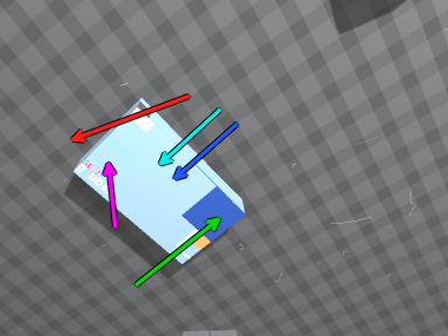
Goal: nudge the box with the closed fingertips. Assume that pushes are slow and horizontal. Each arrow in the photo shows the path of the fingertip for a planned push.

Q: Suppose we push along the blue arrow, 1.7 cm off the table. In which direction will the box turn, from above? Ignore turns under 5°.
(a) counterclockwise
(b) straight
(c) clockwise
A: b
